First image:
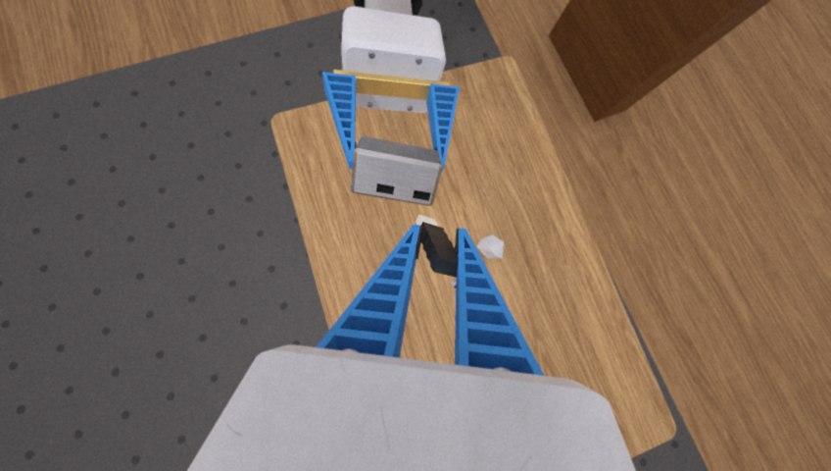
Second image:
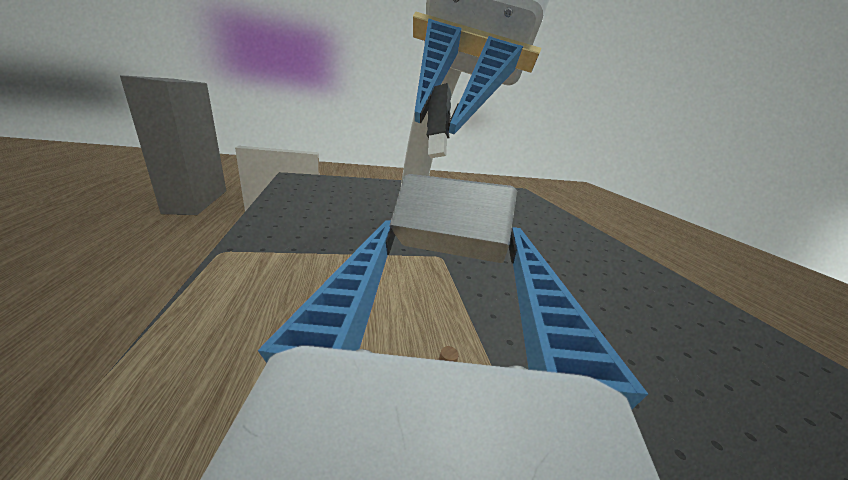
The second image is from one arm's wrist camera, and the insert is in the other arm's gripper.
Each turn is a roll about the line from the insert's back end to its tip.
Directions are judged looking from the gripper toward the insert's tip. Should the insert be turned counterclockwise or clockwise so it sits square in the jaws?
Counterclockwise
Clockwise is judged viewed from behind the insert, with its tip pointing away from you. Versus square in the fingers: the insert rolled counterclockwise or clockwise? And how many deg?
Clockwise, 22 degrees
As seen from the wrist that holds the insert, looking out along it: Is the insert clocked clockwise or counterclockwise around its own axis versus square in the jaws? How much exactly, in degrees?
Clockwise, 22 degrees
